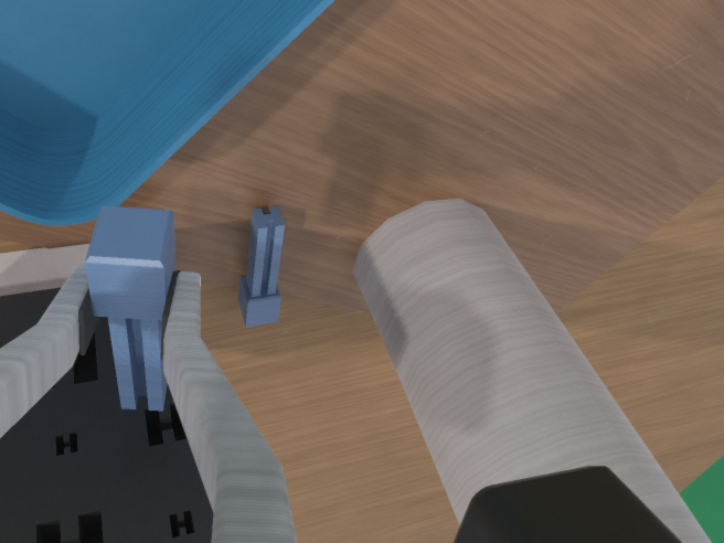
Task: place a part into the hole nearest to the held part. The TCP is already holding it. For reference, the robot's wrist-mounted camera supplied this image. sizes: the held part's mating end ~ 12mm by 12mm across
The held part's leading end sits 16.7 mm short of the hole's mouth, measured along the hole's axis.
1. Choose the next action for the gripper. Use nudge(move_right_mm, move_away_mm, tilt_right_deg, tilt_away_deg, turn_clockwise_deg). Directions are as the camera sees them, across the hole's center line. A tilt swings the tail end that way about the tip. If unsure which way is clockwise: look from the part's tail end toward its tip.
nudge(5.6, -2.5, 0, 1, -16)
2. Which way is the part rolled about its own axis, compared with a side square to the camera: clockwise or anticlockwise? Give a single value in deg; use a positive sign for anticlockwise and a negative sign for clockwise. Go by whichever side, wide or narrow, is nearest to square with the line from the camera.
-14
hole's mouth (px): [166, 423]
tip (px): [145, 390]
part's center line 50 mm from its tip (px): [136, 287]
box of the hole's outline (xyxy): [145, 402, 188, 446]
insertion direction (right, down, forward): [-0.09, 0.74, 0.66]
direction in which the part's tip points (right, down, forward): [-0.09, 0.73, 0.68]
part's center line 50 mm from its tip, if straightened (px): [137, 283]
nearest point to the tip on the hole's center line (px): [165, 396]
